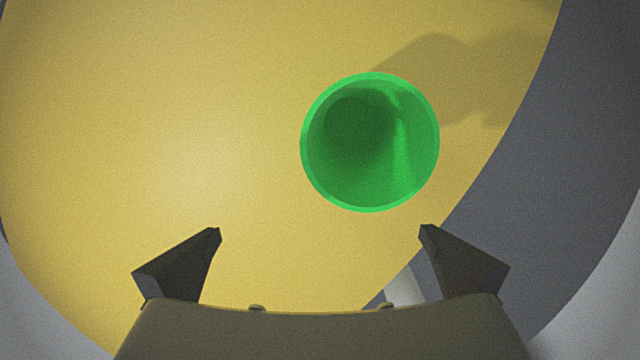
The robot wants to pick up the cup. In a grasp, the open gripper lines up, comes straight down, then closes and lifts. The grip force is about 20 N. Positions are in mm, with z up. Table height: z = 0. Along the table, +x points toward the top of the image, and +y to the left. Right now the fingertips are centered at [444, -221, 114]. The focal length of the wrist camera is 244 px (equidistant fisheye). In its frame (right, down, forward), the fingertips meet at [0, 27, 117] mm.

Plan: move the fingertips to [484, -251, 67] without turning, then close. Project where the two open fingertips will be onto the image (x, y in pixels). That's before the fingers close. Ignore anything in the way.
[284, 136] and [440, 138]

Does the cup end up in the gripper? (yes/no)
yes

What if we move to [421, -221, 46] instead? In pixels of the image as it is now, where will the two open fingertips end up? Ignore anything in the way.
[255, 211] and [383, 209]

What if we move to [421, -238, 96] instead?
[262, 250] and [424, 244]

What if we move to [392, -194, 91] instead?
[212, 273] and [354, 277]

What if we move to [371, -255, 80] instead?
[296, 288] and [422, 280]

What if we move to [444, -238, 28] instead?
[277, 176] and [399, 175]

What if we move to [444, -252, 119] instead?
[277, 241] and [470, 231]

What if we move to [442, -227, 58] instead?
[255, 194] and [397, 192]

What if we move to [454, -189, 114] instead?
[166, 214] and [359, 215]
